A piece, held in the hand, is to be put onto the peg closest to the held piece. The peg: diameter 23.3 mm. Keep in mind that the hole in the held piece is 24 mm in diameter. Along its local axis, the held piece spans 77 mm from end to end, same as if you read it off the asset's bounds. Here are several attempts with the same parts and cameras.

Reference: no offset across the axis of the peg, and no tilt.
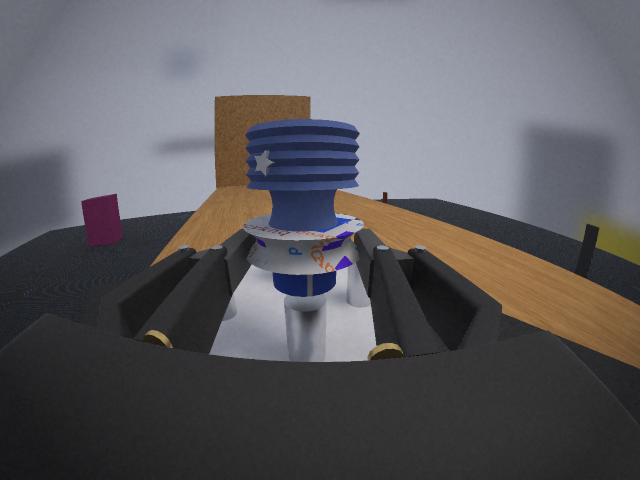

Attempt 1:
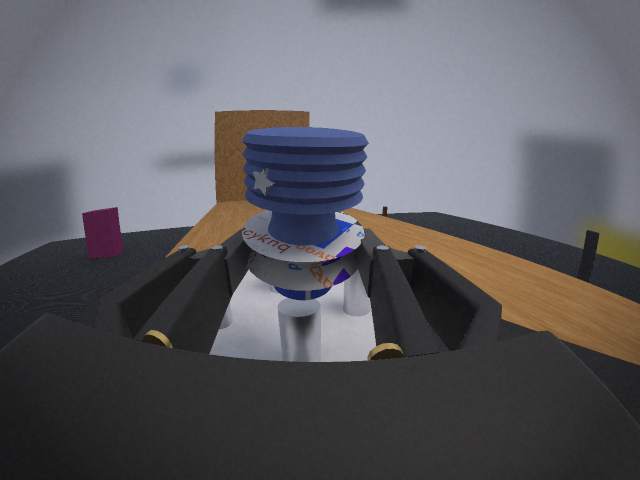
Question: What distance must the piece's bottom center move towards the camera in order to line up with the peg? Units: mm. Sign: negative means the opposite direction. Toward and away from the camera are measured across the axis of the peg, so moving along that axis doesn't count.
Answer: +6.0
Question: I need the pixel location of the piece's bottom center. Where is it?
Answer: (302, 279)
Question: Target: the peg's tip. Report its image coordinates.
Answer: (298, 305)
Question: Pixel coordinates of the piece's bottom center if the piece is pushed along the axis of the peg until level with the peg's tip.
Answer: (303, 300)

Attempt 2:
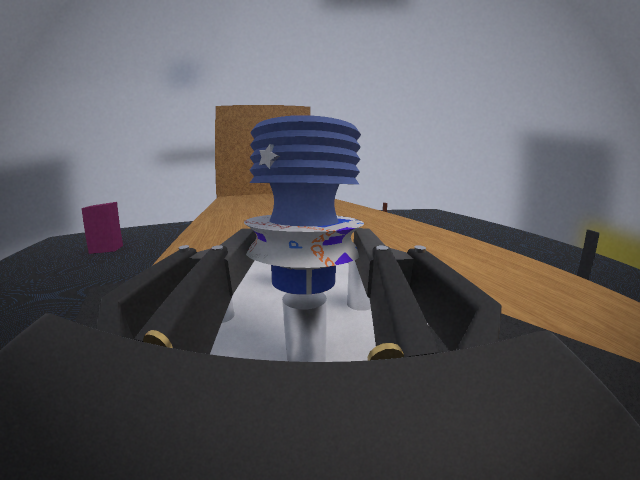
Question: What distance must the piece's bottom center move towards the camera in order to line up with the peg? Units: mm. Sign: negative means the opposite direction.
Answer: +2.3
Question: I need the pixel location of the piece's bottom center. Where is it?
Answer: (303, 281)
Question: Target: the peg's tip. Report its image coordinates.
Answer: (304, 298)
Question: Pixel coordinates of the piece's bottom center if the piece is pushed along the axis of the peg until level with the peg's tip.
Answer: (303, 296)

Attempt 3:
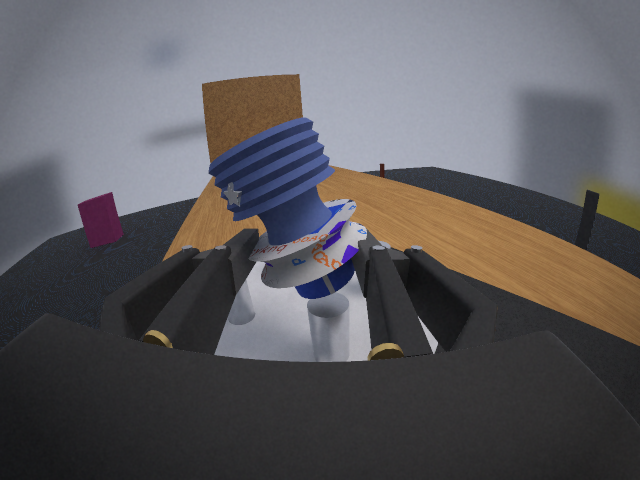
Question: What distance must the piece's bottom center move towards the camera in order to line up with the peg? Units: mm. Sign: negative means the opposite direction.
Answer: +3.0
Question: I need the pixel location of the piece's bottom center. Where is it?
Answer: (325, 278)
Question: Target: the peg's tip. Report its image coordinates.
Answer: (328, 303)
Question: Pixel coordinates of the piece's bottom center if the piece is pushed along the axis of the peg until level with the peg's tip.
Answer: (327, 300)

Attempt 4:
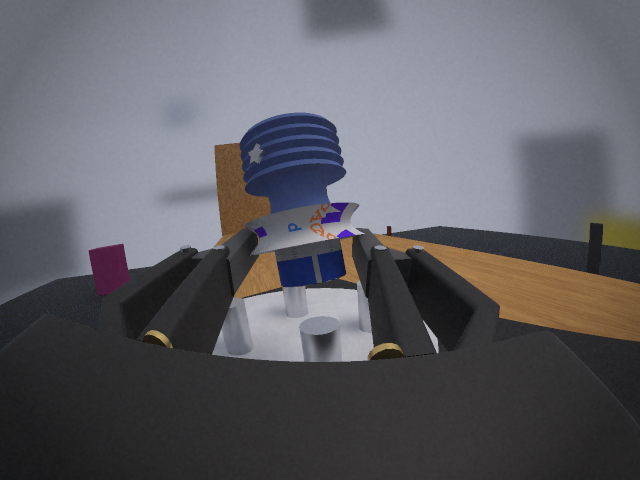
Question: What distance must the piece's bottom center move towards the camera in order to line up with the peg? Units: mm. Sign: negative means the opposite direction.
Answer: -10.6
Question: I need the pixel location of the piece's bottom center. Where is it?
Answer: (313, 279)
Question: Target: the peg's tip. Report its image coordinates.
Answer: (319, 324)
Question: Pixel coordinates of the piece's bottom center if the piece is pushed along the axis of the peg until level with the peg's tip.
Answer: (319, 333)

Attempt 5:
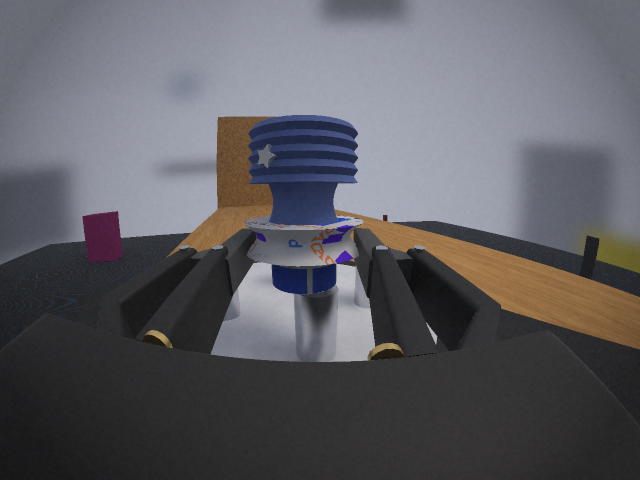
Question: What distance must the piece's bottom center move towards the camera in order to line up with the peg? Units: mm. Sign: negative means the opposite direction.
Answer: +0.6
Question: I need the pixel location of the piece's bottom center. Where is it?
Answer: (304, 281)
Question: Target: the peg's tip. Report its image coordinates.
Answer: (315, 288)
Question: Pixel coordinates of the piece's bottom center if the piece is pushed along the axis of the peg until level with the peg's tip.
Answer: (304, 287)

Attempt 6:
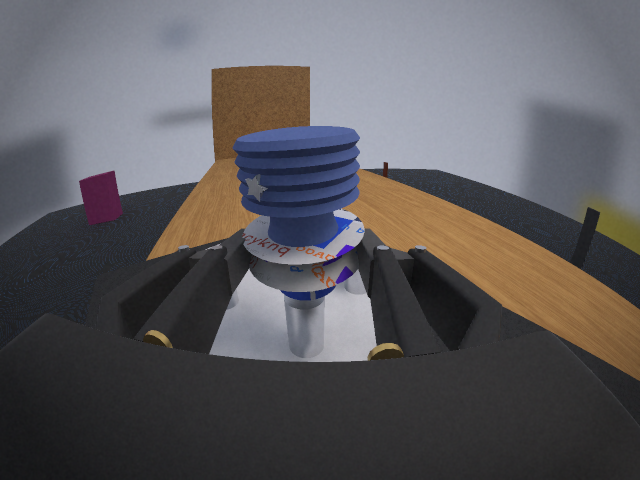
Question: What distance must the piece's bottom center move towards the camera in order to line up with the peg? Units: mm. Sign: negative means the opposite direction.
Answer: -0.2
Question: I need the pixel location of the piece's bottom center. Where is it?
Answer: (307, 279)
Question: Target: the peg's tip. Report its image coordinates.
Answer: (304, 296)
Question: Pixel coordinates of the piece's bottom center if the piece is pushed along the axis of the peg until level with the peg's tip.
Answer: (308, 296)

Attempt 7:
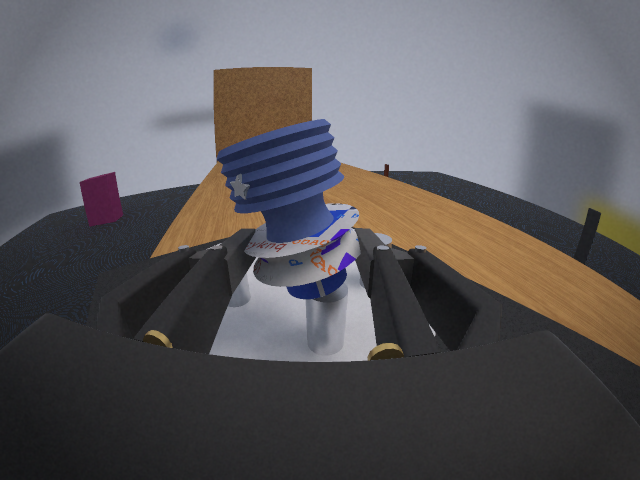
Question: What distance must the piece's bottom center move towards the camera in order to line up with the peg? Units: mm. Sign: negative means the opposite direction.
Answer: +1.1
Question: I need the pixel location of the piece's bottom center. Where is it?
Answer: (316, 279)
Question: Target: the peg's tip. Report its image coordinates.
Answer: (326, 289)
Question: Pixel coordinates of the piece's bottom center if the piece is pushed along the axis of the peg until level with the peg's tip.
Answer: (316, 288)
